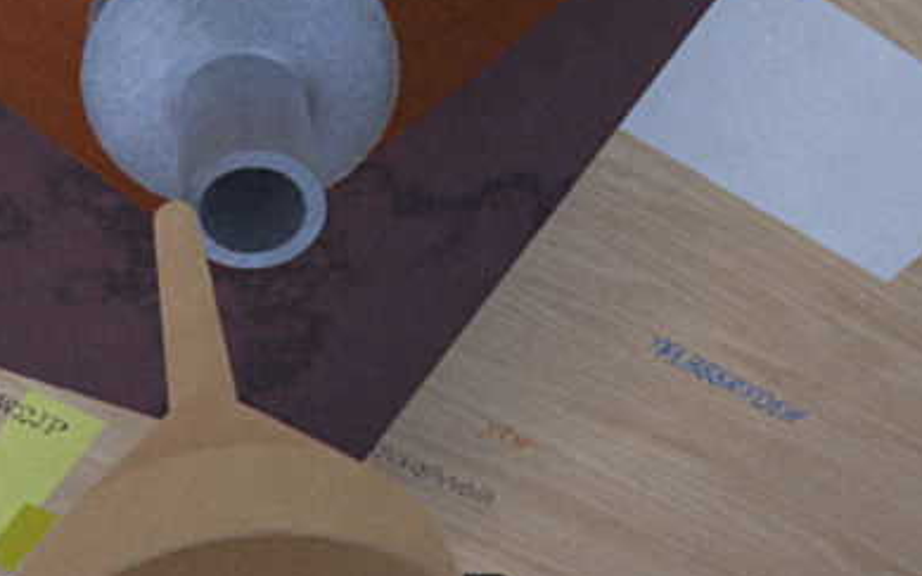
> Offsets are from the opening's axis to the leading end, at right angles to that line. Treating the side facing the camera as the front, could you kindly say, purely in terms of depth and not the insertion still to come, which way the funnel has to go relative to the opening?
Toward the back
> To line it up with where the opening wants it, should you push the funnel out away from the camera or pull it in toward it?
Push out
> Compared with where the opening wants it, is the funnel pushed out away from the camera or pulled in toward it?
Pulled in
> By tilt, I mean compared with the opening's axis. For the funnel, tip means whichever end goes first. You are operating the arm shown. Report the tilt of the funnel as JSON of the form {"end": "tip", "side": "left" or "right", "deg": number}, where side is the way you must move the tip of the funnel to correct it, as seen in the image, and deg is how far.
{"end": "tip", "side": "right", "deg": 5}
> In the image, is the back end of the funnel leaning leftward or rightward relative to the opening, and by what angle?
Rightward, 5°
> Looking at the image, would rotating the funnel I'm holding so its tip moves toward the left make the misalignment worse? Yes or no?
Yes
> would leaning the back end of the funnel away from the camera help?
yes
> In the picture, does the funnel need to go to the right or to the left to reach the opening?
It needs to go to the right.
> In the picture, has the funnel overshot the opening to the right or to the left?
It has overshot to the left.
